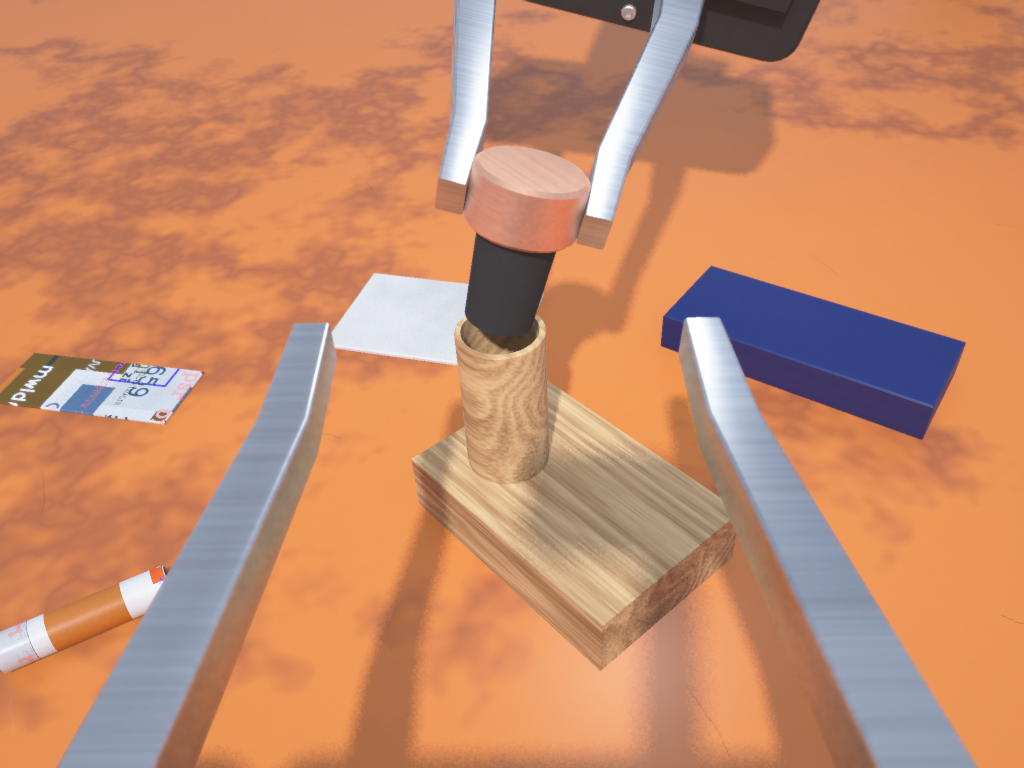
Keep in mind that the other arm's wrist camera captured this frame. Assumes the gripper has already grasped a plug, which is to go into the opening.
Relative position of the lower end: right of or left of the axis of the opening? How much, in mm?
left, 0.1 mm

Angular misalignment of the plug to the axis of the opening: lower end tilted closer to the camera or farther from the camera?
closer

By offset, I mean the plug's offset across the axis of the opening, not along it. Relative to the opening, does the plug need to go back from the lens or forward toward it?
Back from the lens, 0.9 mm.

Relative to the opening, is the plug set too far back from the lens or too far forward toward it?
Too far forward toward the lens, 0.9 mm.

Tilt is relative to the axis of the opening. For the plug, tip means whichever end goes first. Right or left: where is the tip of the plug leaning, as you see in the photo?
left

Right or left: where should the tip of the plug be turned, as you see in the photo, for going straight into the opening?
right
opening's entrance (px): (499, 330)
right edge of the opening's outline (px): (539, 327)
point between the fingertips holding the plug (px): (522, 214)
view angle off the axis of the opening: 54 deg
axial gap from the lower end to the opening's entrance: 4.7 mm
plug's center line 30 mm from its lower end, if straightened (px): (491, 210)
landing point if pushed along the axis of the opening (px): (499, 332)
